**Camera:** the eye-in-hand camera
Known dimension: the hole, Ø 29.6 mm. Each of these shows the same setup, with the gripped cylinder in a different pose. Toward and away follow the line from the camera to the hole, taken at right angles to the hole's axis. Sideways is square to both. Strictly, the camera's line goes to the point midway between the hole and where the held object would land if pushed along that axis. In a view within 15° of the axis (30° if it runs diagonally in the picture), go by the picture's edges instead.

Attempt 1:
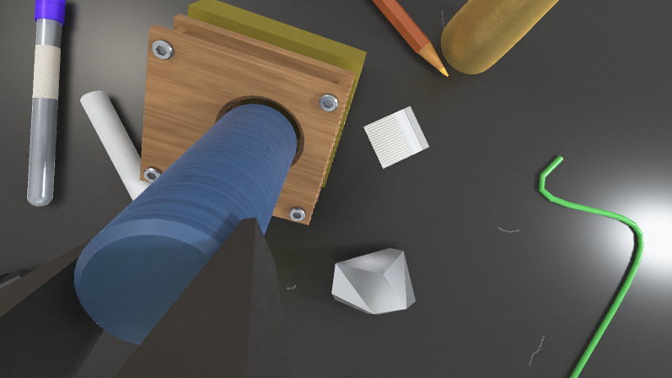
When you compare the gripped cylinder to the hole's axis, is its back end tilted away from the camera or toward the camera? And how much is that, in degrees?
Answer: Toward, 12°
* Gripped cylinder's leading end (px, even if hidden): (257, 140)
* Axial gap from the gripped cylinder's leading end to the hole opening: 0.27 cm

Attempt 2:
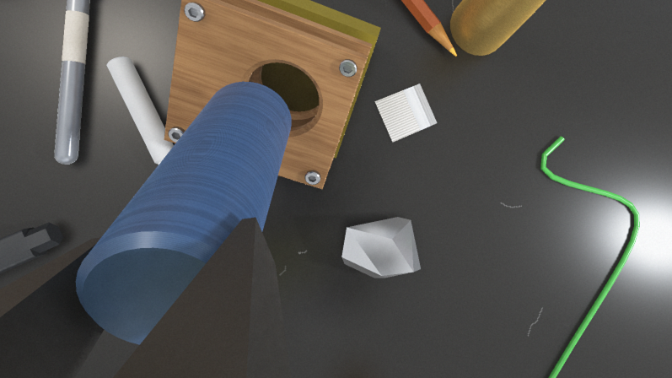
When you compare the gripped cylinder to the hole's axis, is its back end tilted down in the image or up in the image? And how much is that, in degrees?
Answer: Up, 2°
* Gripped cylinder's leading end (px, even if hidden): (251, 117)
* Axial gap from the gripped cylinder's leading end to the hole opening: 1.71 cm

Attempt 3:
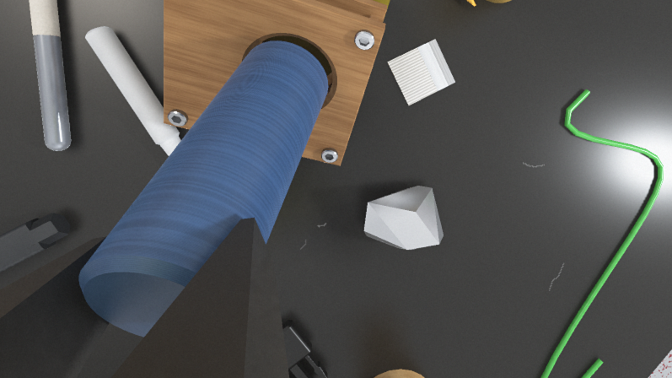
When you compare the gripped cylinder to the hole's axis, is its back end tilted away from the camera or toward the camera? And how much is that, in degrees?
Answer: Away, 3°
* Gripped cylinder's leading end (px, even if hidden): (287, 76)
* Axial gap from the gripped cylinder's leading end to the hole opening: 0.36 cm

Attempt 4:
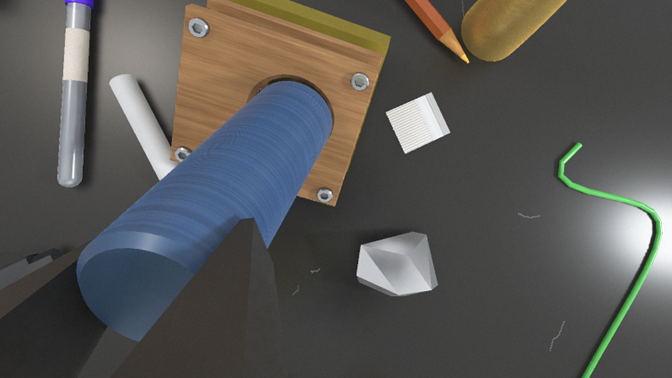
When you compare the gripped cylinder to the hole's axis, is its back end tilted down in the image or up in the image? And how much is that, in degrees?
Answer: Up, 2°
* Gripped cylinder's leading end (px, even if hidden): (294, 116)
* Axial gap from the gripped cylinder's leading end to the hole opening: 0.67 cm

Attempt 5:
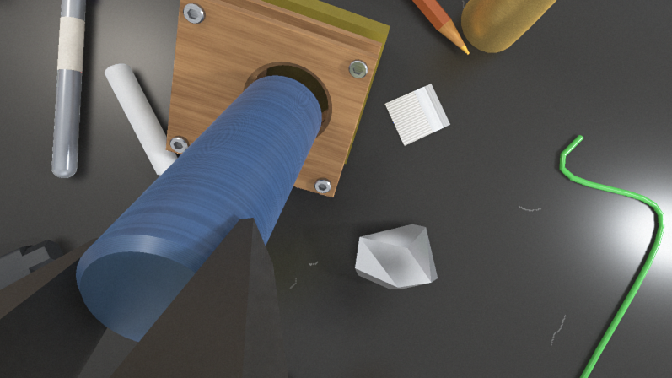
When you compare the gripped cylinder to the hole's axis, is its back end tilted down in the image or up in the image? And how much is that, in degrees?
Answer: 0°
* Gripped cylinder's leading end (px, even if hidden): (283, 111)
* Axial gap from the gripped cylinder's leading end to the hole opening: 0.63 cm

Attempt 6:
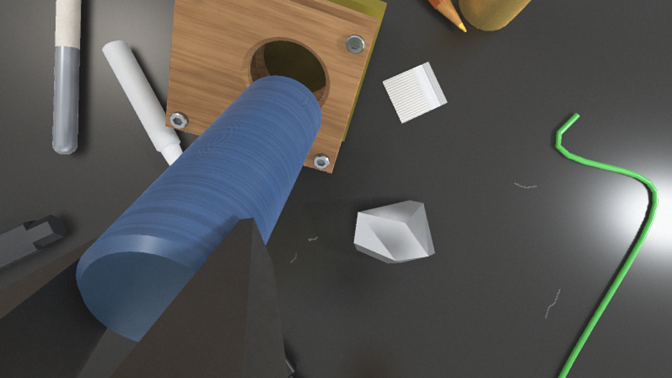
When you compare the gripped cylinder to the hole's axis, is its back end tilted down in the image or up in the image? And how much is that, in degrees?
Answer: Up, 2°
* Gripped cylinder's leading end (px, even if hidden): (283, 111)
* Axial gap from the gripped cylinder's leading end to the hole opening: 1.20 cm

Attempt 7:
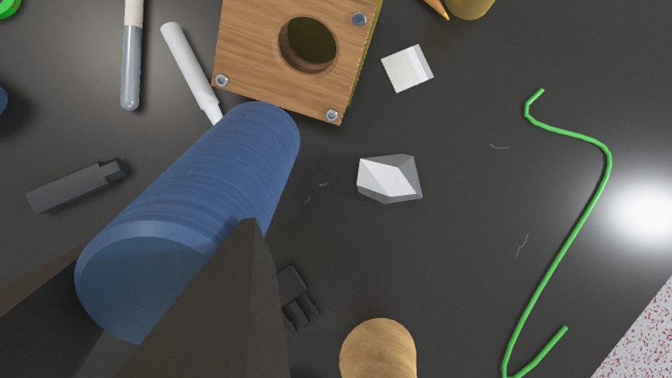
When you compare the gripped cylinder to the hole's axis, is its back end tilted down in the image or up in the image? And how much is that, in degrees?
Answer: Up, 7°
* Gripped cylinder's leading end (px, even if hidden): (261, 137)
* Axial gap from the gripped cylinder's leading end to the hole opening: 6.78 cm

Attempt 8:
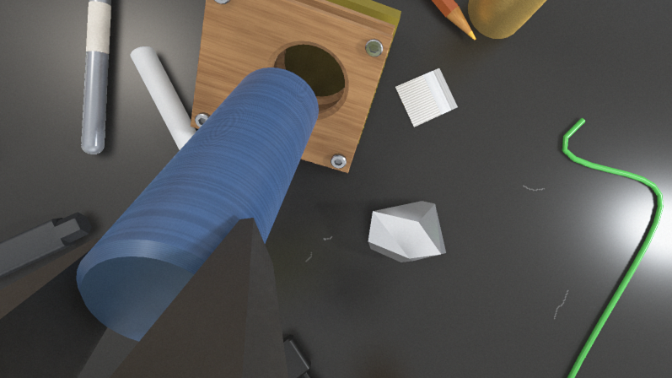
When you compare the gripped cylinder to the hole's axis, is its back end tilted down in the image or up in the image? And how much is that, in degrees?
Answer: Down, 3°
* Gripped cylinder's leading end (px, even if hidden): (279, 103)
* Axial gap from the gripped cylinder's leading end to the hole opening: 1.94 cm
